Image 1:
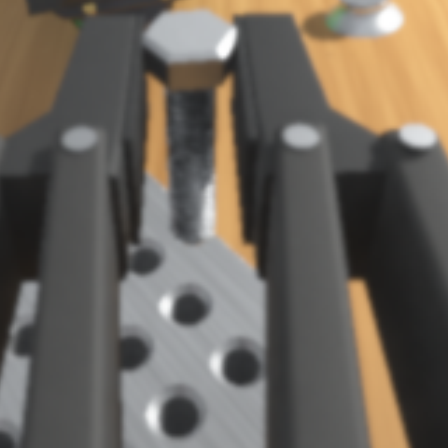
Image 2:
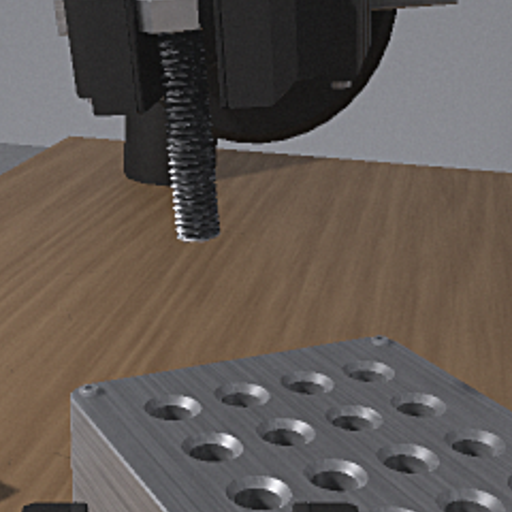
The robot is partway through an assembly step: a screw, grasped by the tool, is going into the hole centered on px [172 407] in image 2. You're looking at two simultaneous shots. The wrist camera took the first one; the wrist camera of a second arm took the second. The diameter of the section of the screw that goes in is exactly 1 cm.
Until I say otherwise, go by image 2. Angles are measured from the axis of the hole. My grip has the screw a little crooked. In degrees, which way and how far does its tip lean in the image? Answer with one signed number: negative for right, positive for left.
-7°
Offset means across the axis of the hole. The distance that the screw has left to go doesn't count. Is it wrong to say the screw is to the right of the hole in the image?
No
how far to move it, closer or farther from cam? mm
farther, 5.8 mm
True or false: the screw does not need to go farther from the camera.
False
